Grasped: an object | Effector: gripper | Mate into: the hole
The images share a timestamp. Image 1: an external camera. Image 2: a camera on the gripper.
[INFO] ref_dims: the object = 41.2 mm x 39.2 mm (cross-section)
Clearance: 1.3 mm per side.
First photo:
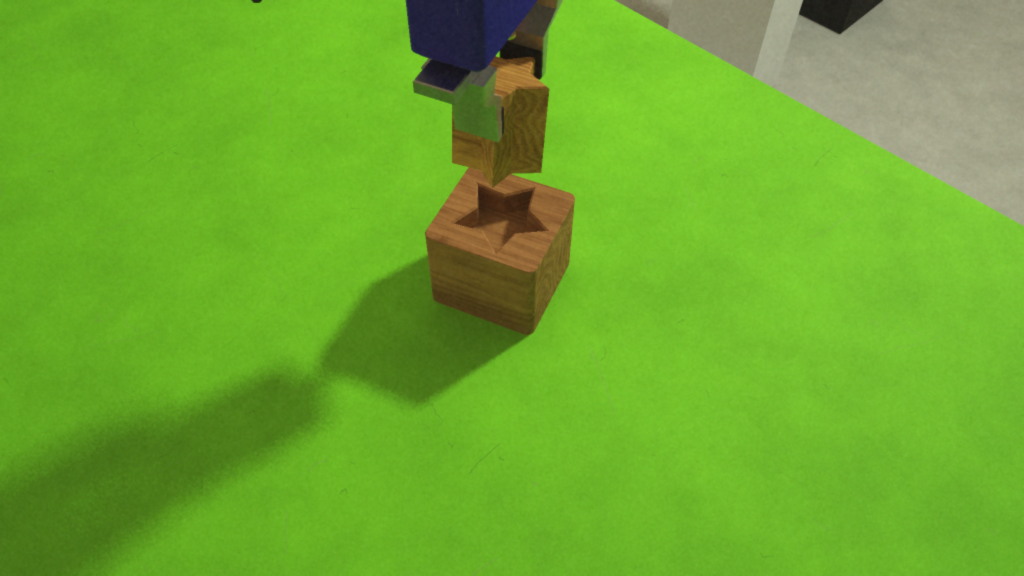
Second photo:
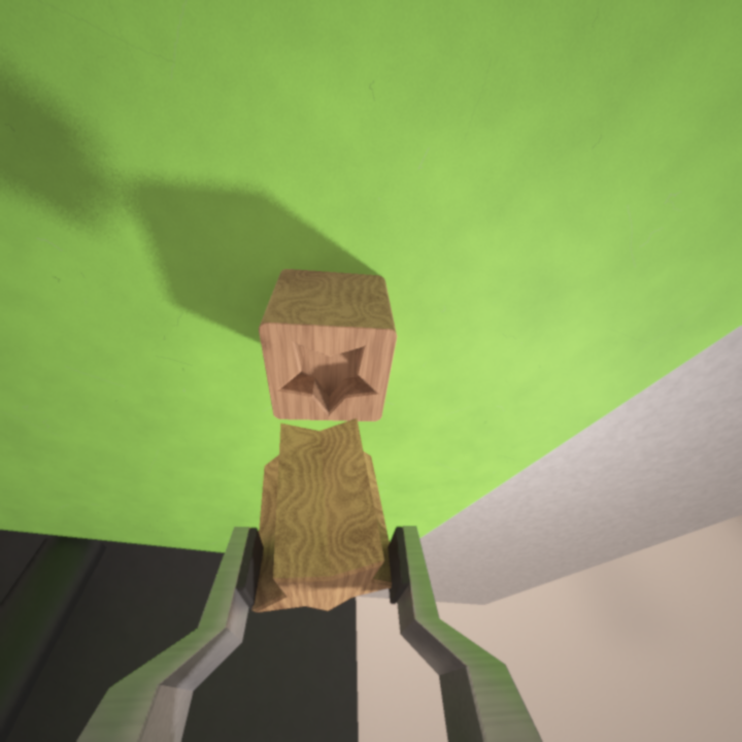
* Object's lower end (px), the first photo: (498, 160)
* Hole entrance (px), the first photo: (501, 214)
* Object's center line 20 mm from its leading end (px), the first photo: (500, 124)
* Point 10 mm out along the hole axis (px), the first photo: (501, 201)
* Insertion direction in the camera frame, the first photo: [0.00, 0.61, 0.79]
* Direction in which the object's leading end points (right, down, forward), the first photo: [-0.05, 0.69, 0.72]
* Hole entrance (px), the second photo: (328, 380)
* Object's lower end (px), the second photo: (319, 449)
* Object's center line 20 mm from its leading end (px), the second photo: (323, 500)
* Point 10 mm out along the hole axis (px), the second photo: (327, 395)
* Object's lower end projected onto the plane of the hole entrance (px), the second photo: (325, 379)
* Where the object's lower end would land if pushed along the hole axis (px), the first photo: (499, 216)

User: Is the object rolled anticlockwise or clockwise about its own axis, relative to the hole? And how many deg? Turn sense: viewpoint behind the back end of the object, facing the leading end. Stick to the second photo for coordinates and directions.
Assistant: 1 deg clockwise
